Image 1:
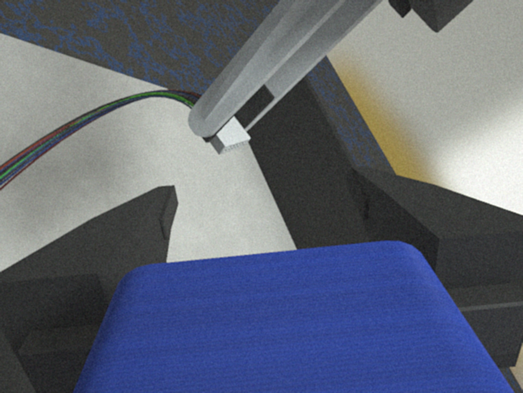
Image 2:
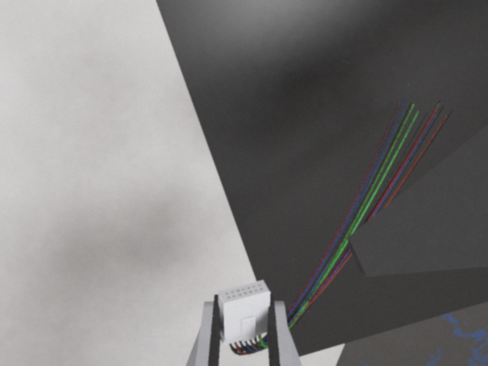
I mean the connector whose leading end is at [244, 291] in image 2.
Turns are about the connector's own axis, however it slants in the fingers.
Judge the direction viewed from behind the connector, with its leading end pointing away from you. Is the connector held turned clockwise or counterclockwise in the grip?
clockwise

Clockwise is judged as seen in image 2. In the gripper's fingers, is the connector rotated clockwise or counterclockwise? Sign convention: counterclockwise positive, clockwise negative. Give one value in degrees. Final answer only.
20

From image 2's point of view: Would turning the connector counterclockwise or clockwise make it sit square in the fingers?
clockwise

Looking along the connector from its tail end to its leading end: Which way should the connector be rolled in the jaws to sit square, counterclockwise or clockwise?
counterclockwise
